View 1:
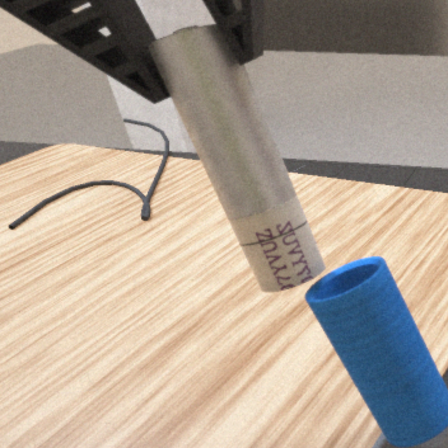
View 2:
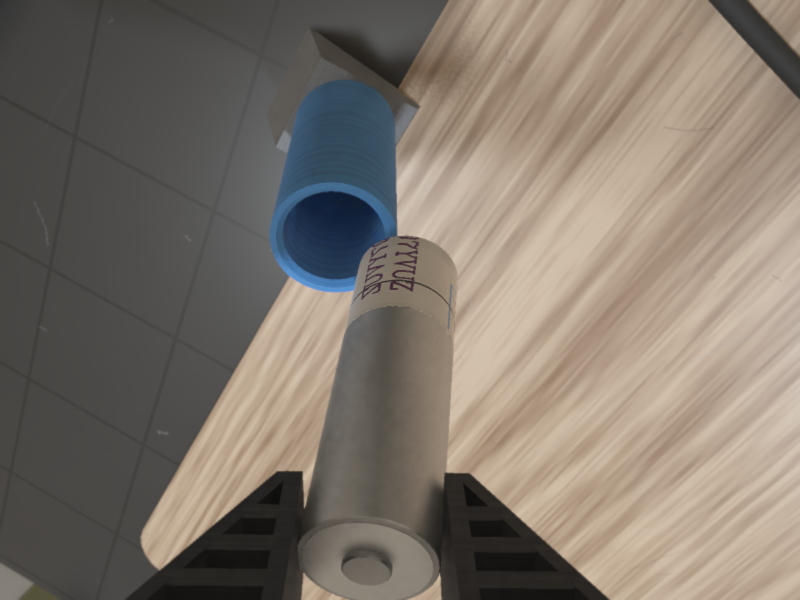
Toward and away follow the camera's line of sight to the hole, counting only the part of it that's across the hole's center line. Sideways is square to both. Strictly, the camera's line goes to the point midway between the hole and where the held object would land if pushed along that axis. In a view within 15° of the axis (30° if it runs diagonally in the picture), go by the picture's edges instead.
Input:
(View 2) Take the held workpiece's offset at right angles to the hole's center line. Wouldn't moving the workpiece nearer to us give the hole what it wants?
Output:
Yes

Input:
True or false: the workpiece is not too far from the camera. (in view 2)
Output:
False

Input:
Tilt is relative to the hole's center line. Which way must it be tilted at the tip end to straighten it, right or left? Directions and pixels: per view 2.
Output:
left

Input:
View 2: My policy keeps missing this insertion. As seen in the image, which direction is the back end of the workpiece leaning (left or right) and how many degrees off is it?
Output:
Left, 5.8 degrees

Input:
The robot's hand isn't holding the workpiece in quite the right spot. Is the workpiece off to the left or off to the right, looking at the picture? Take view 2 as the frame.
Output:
It's off to the right.

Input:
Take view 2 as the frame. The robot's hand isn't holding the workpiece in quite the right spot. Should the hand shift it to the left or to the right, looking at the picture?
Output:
It should shift it to the left.

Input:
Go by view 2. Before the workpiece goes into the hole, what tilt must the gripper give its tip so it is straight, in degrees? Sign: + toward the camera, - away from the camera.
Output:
-3.0°

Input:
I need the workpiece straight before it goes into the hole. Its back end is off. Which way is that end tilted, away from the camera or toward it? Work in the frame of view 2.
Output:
Away from the camera.
